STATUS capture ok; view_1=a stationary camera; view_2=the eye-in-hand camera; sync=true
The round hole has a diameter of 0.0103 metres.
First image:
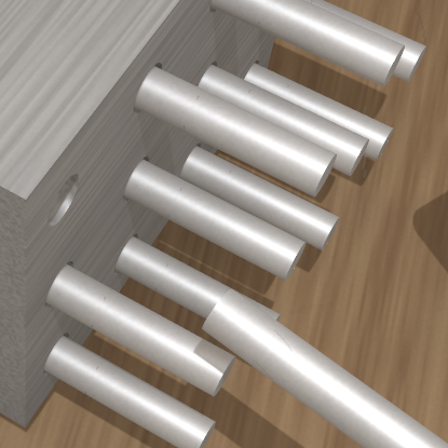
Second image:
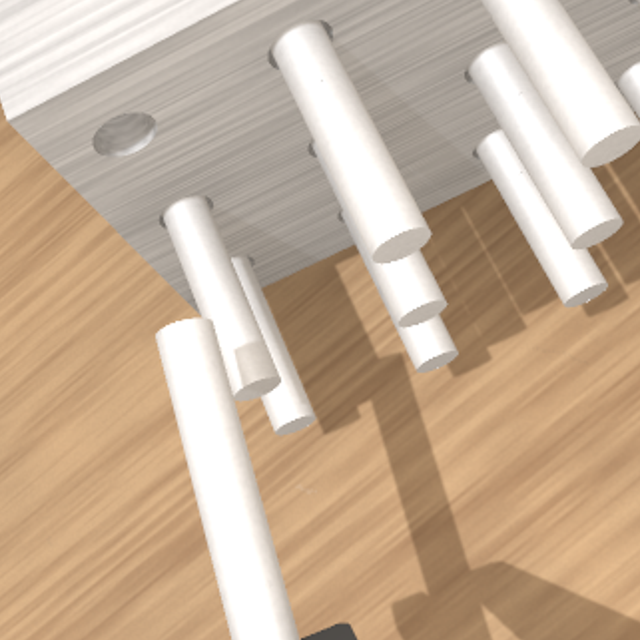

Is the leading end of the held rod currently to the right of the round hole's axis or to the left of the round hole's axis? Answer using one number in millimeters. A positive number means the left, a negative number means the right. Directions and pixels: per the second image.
2.1
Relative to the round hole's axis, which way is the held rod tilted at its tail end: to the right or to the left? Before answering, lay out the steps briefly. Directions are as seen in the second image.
Leading end at [184, 329]
30 mm back along its center line: [239, 540]
If it were straight, that would be at [260, 530]
The difference has a component of 23.6 px to the left
At about 7.72 px/mm, that's 23.6 / 7.72 = 3.1 mm
Its tail end leans asin(3.1 / 30) = 6° that way, so its leading end points to the right
Final answer: left
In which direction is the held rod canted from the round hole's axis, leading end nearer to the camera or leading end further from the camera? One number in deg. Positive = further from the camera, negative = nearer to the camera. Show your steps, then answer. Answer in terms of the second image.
If it were straight, the held rod would be seen about 67° from end-on
It's seen about 72° from end-on
Its tail end leans 72 - 67 = 5° further from the camera, so its leading end points nearer to the camera
Final answer: -5
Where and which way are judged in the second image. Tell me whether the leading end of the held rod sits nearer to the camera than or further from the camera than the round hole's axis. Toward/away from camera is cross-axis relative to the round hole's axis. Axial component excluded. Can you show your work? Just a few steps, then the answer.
The second image: leading end at [184, 329], round hole at [125, 135]
The first image: leading end at [217, 309], round hole at [63, 200]
Let g be the gap along the axis, d the offset away from the second image's camera, and s the offset to the right in the second image
s ≈ -2.1 mm
In the second image it looks 28.0 mm out along the axis: 0.82 g + 0.57 d + 0.01 s = 28.0
In the first image it looks 3.9 mm across the axis (down is positive): 0.65 d - 0.76 s = 3.9
Solving: g = 31.7 mm, d = 3.5 mm
Final answer: further
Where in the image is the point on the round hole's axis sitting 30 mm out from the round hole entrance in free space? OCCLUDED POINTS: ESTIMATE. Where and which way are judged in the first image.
[218, 282]
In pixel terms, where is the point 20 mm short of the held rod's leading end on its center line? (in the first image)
[318, 382]
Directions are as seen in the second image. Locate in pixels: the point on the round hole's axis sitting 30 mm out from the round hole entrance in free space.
[190, 304]
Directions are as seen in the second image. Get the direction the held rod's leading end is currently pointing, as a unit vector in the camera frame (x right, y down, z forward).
[-0.25, -0.91, 0.32]
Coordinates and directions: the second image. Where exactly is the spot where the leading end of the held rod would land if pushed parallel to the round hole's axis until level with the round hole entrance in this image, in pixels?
[116, 152]
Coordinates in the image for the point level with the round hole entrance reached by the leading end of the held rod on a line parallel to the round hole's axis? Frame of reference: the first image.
[54, 221]
